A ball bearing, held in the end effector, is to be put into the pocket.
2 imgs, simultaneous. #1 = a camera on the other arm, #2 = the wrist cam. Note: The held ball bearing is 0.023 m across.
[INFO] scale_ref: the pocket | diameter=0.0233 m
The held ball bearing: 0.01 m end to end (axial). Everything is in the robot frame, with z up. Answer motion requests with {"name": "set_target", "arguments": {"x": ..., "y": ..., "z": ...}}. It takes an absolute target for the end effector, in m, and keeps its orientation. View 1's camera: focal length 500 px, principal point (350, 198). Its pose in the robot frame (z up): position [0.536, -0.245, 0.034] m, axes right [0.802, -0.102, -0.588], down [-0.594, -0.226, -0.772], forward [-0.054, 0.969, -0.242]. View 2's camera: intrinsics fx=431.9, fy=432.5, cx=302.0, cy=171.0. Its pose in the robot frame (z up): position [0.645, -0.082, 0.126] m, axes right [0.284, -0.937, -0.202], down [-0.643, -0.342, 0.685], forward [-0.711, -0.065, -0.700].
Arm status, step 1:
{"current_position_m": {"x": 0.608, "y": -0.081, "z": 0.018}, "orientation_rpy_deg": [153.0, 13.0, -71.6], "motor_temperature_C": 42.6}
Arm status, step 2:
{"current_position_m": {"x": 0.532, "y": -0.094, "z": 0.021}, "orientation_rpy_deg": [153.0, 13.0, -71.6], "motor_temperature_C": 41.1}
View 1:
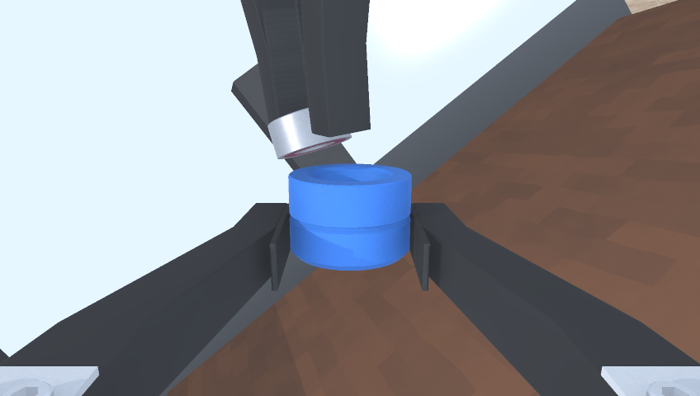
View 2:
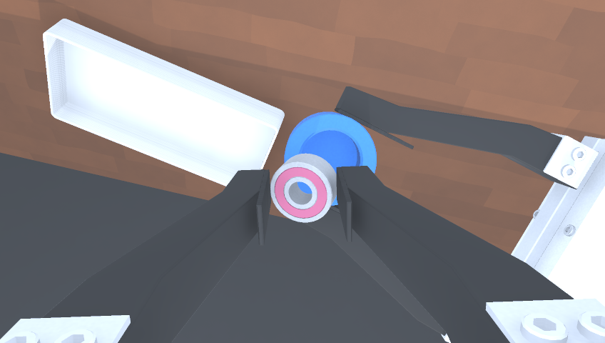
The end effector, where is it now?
{"x": 0.532, "y": -0.094, "z": 0.021}
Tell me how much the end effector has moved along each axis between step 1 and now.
{"x": -0.076, "y": -0.013, "z": 0.003}
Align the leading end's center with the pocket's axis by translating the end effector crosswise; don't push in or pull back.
{"name": "set_target", "arguments": {"x": 0.540, "y": -0.100, "z": 0.015}}
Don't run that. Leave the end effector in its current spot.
{"name": "set_target", "arguments": {"x": 0.532, "y": -0.094, "z": 0.021}}
